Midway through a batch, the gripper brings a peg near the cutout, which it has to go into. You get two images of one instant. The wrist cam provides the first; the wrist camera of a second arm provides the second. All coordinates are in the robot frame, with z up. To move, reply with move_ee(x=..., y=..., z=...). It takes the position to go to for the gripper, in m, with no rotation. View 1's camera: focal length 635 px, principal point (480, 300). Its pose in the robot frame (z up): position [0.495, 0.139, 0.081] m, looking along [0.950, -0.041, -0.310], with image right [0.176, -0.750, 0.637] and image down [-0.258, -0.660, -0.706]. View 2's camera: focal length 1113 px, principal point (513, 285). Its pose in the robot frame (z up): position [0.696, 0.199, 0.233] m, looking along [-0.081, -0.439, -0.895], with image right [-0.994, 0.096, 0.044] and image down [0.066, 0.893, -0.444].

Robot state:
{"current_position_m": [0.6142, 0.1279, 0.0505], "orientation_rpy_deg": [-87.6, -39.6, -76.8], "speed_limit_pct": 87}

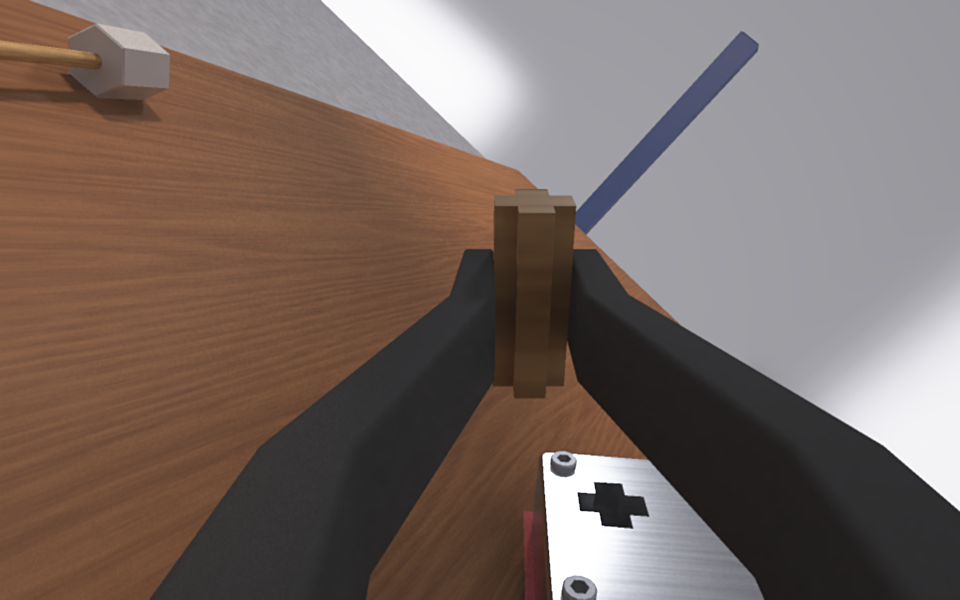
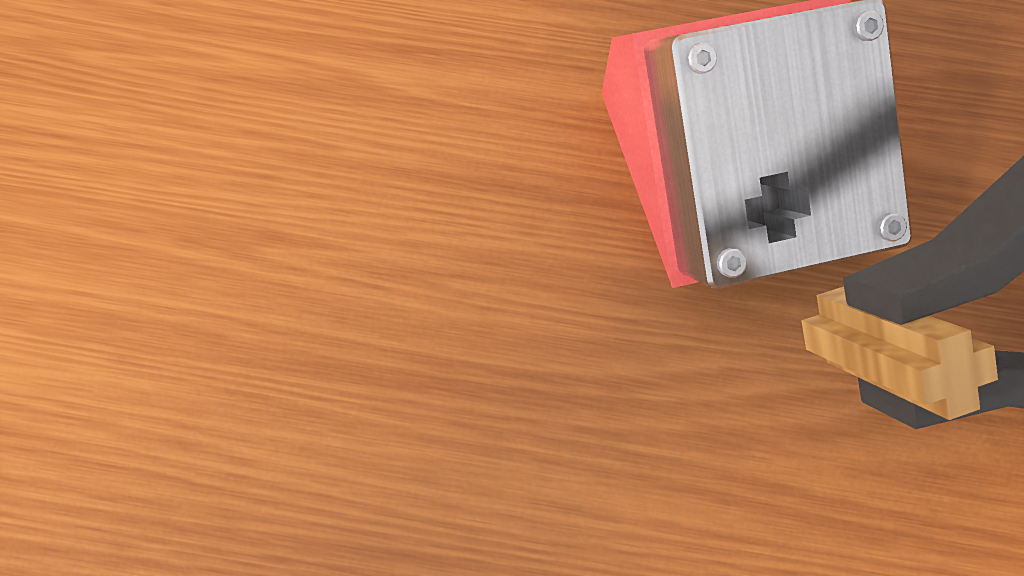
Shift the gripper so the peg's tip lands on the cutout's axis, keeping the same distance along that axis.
move_ee(x=0.6139, y=0.1114, z=0.0626)
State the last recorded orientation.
[-87.6, -39.6, -76.8]
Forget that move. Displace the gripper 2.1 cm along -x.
move_ee(x=0.5932, y=0.1279, z=0.0505)
